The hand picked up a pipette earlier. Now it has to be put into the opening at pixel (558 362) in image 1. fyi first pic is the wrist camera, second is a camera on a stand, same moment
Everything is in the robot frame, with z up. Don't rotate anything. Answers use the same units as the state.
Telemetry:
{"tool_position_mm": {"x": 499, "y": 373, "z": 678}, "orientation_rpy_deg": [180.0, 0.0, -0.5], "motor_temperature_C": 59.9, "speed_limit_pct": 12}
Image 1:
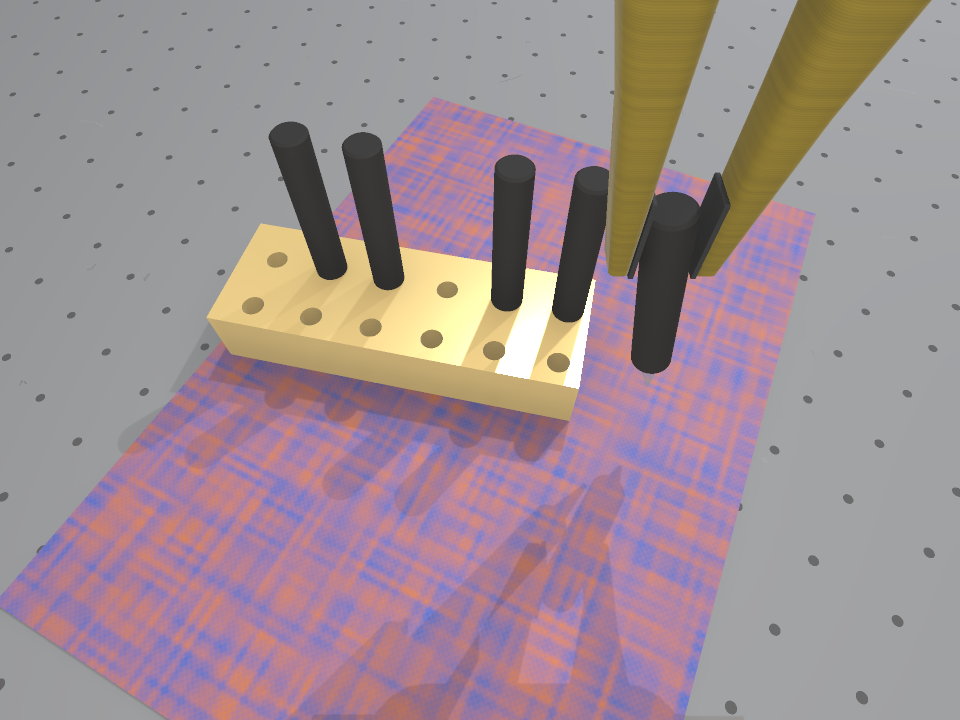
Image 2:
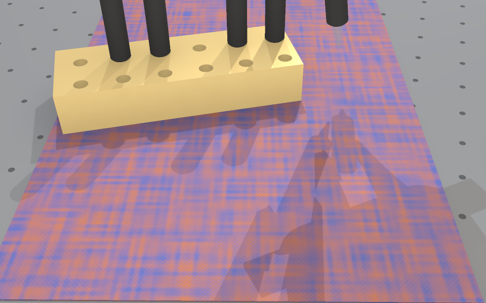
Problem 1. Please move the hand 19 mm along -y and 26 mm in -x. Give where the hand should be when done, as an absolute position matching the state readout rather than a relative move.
{"x": 473, "y": 354, "z": 678}
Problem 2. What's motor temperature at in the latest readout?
59.9 C
